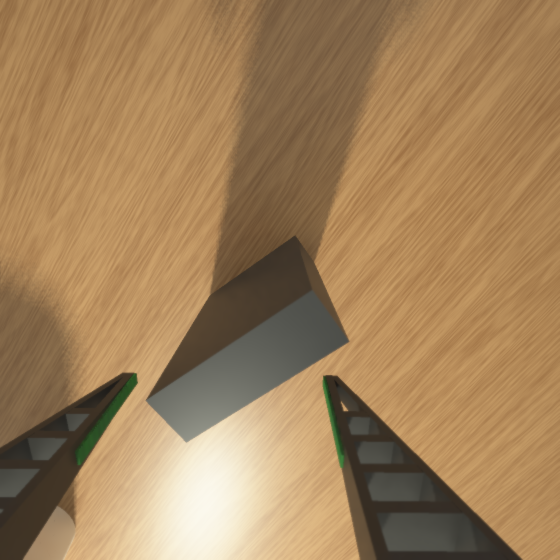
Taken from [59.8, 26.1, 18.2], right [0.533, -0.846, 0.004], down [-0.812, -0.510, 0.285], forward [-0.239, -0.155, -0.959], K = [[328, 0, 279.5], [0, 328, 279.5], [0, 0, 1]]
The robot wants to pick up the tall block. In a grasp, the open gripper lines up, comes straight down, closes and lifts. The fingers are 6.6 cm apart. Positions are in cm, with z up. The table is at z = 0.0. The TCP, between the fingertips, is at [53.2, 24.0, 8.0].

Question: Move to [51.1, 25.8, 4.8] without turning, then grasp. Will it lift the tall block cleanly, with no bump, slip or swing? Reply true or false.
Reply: false

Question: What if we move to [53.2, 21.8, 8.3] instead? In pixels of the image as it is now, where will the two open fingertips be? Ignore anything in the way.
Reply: [190, 410] and [373, 412]

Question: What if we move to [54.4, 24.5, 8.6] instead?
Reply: [131, 353] and [333, 356]

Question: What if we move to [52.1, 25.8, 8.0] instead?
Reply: [78, 377] and [264, 379]

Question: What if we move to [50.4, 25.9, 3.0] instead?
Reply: [120, 345] and [248, 347]

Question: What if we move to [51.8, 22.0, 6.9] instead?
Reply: [178, 410] and [340, 412]

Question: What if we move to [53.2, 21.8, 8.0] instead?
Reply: [192, 406] and [372, 408]

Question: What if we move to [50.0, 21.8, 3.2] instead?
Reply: [186, 389] and [310, 391]

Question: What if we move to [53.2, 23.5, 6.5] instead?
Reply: [163, 362] and [328, 364]
